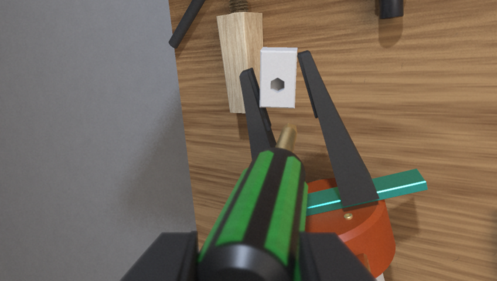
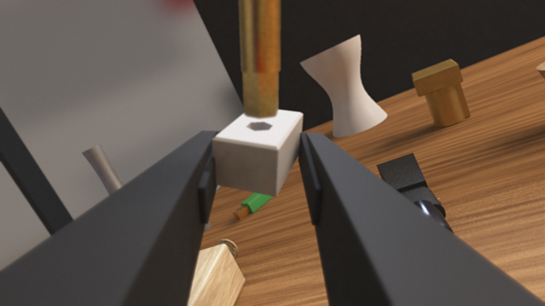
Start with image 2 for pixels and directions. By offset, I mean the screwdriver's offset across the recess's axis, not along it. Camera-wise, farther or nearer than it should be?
Nearer
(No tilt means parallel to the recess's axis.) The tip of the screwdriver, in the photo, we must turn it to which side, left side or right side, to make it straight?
left
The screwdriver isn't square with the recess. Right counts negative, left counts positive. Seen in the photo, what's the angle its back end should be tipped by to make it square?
-2°
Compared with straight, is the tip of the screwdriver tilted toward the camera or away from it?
The tip is tilted 4° toward the camera.
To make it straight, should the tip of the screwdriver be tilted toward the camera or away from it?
The tip should be tilted 4° away from the camera.
